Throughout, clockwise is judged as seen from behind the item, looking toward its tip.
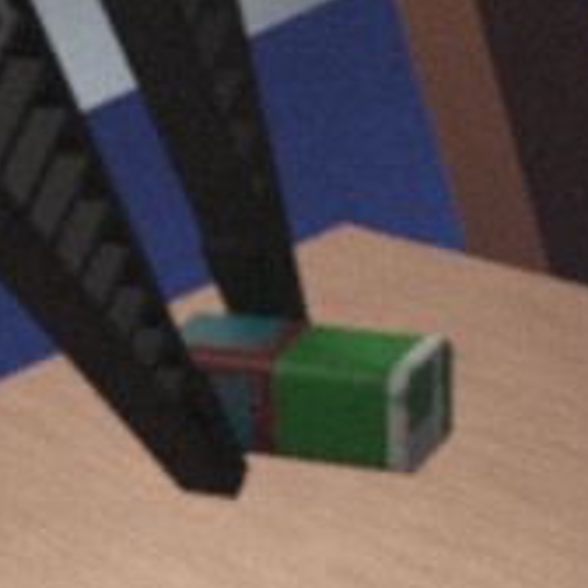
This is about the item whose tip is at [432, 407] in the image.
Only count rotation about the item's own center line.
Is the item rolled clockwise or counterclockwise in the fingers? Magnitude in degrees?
Counterclockwise, 30 degrees
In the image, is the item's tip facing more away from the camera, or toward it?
Toward
